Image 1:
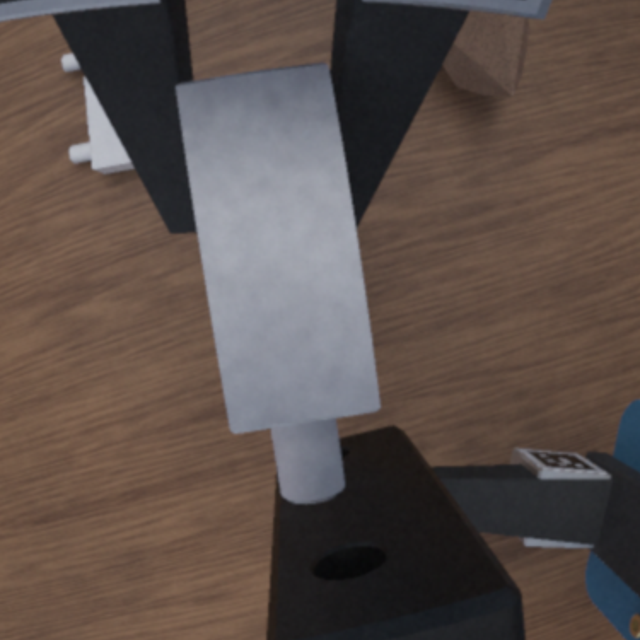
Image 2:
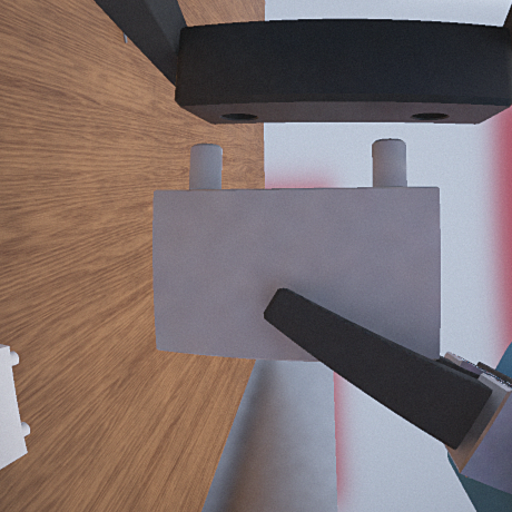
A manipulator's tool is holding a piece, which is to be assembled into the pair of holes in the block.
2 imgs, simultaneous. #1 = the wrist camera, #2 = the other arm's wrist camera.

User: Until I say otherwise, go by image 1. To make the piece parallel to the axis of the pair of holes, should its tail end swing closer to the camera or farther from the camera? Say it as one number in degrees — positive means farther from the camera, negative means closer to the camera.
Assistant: 1
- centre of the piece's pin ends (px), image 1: [302, 447]

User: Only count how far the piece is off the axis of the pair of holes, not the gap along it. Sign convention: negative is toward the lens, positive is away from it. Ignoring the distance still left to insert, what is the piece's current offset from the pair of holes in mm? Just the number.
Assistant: 8.8

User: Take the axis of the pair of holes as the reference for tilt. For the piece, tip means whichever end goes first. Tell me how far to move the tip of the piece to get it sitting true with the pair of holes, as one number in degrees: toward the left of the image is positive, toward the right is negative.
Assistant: -5°

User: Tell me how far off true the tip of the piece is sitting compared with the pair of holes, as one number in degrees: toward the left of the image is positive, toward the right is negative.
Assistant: 5°

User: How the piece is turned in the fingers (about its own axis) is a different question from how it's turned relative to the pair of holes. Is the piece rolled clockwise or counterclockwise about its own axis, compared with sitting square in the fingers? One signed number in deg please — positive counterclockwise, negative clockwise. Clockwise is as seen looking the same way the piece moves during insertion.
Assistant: 0
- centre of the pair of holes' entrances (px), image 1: [335, 496]
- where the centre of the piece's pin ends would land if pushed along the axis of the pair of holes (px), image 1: [311, 481]
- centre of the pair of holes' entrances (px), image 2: [334, 115]
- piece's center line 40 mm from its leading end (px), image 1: [260, 174]
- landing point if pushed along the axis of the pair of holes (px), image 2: [294, 118]
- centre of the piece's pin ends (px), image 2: [294, 143]
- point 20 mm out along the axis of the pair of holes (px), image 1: [301, 353]
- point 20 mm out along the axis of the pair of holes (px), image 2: [333, 210]

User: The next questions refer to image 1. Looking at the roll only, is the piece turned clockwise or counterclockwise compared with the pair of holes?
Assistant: counterclockwise
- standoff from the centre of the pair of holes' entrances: 0.54 cm
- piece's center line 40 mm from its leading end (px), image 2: [295, 326]

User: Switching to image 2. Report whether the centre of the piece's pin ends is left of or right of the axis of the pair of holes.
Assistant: left

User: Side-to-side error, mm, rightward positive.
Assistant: -8.5 mm
